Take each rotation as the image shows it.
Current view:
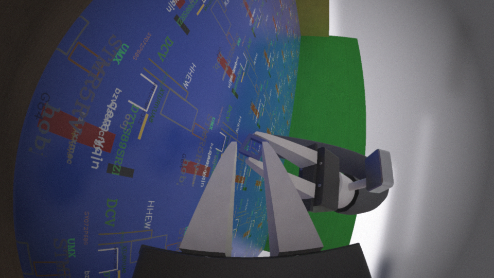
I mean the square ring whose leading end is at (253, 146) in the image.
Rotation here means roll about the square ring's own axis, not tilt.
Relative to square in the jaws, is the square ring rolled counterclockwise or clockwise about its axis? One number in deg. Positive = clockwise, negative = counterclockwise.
+15
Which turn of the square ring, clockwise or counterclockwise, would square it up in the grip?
counterclockwise
